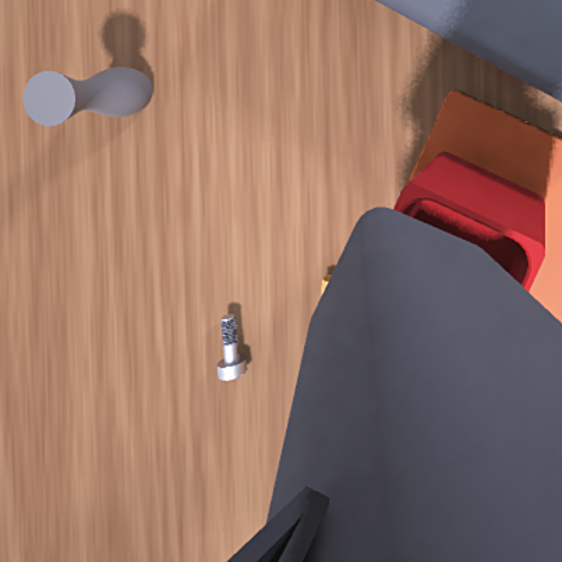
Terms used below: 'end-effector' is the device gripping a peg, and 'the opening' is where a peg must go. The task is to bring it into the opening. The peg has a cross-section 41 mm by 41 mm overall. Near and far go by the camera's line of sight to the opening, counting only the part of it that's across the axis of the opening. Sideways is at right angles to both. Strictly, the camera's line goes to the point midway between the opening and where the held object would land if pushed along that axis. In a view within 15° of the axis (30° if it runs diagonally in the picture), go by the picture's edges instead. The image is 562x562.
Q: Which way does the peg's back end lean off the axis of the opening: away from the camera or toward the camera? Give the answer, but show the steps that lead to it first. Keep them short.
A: Tip at x=402, y=296
50 mm back along its center line: x=423, y=365
If it were straight, that would be at x=342, y=400
The difference has a component of 60.9 px toward the camera
At about 4.96 px/mm, that's 60.9 / 4.96 = 12.3 mm
Its back end leans asin(12.3 / 50) = 14° that way, so its tip points away from the camera
So: toward

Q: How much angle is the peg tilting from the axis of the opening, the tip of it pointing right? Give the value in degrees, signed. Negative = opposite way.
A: -13

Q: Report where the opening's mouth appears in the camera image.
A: x=445, y=284

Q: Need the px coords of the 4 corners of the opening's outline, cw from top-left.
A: x=410, y=191, x=537, y=251, x=479, y=376, x=355, y=315

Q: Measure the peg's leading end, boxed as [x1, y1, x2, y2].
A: [305, 203, 491, 389]

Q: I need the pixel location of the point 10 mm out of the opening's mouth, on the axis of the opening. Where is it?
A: x=439, y=297

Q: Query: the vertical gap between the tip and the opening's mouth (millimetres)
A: 19.4 mm

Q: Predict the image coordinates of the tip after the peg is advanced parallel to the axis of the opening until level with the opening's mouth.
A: x=417, y=270
